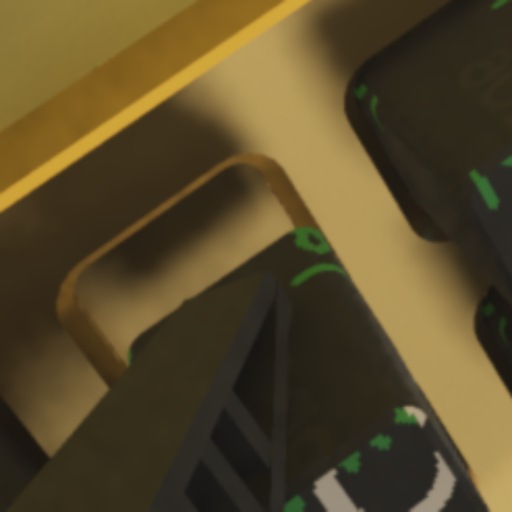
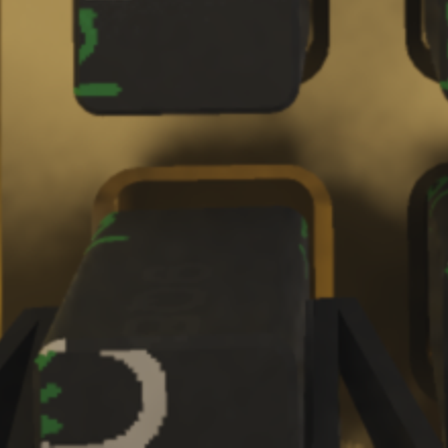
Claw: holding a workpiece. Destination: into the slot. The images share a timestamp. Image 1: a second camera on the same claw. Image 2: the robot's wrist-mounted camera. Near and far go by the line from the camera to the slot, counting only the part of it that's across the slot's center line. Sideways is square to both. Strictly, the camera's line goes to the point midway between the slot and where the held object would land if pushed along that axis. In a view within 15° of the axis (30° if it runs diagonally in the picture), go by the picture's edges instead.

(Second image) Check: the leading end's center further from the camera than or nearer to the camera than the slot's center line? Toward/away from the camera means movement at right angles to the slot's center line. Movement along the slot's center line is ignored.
nearer

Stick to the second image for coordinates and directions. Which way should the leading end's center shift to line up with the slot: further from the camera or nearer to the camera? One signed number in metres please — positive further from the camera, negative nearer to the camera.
0.002

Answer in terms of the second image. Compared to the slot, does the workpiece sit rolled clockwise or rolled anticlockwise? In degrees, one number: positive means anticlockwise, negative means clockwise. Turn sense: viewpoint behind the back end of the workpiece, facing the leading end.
1

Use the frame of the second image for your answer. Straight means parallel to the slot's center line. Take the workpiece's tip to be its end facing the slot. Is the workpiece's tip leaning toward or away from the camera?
It's leaning toward the camera.

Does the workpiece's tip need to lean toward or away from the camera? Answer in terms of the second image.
It needs to lean away from the camera.

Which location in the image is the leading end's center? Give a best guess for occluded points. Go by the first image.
(265, 352)

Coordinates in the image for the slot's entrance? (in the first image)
(213, 300)

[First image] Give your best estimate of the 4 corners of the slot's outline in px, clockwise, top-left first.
(65, 294), (254, 159), (347, 305), (172, 439)

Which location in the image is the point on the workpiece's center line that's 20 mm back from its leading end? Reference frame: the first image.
(325, 487)

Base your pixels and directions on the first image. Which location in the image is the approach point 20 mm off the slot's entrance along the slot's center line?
(276, 409)

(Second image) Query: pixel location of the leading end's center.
(204, 310)

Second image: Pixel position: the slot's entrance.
(212, 288)

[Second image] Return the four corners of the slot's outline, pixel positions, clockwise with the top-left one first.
(109, 186), (313, 182), (315, 390), (110, 394)

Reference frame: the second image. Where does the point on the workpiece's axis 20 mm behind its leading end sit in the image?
(180, 410)

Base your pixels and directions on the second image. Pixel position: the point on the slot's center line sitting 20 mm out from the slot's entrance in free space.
(192, 360)

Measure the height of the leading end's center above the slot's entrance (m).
0.012 m

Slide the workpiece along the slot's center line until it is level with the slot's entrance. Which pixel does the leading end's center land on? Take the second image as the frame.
(215, 271)

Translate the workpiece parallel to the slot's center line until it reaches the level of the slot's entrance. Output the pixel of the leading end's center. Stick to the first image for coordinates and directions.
(229, 291)
